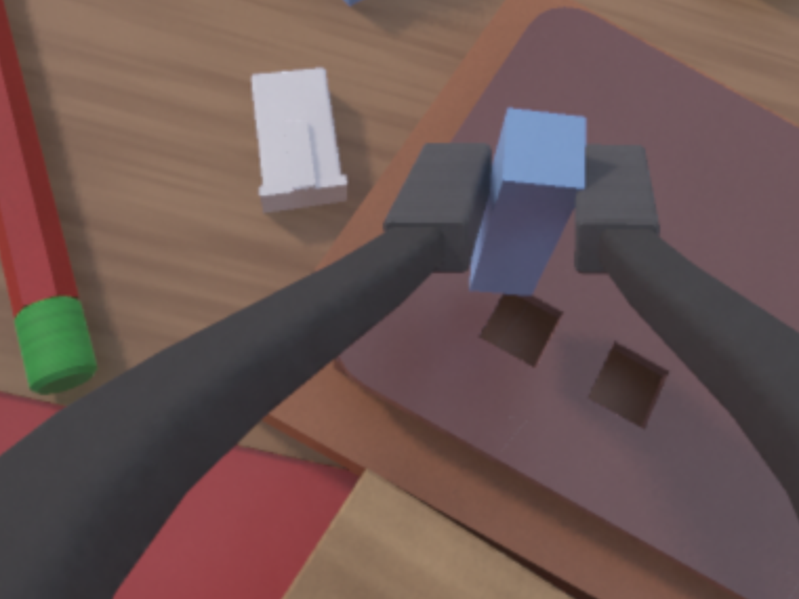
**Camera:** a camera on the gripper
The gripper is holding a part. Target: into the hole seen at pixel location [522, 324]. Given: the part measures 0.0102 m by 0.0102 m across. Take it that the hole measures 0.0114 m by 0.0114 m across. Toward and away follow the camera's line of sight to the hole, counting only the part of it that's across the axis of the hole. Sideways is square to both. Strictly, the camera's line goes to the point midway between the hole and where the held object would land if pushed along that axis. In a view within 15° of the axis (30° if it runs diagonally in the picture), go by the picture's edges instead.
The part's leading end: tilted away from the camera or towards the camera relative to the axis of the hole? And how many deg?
0 deg

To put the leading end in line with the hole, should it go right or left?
Right

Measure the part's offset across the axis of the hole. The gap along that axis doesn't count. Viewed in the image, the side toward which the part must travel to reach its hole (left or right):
Right

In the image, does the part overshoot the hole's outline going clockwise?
No.

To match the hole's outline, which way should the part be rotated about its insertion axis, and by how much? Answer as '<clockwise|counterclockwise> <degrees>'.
clockwise 25

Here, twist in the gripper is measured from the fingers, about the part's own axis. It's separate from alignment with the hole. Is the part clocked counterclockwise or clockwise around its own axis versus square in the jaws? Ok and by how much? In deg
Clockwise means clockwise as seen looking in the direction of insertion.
1 deg clockwise

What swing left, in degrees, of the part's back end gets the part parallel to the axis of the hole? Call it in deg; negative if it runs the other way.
-2

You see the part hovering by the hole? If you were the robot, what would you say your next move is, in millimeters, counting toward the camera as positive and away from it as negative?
+2.0 mm
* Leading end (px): (502, 263)
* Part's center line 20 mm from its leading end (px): (519, 216)
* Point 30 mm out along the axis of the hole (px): (556, 271)
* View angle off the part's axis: 21 deg
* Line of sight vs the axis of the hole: 18 deg
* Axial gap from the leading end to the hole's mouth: 16.6 mm
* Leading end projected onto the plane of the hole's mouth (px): (488, 293)
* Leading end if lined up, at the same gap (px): (539, 297)
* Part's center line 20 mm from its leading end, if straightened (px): (523, 219)
